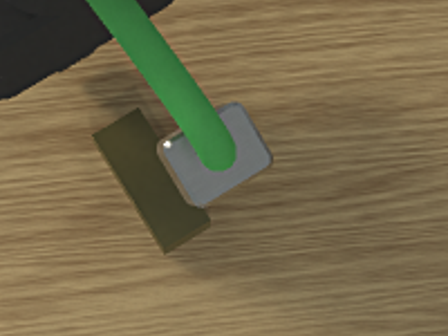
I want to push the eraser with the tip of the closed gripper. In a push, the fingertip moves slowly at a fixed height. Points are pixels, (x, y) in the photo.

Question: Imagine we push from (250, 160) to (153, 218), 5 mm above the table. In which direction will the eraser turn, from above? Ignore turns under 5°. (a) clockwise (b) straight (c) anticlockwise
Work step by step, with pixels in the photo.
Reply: In the photo, it goes mostly left.
The center of mass is at (151, 181).
The push's line passes below the center of mass.
Pushing left, below the center of mass, turns it clockwise.
Answer: a
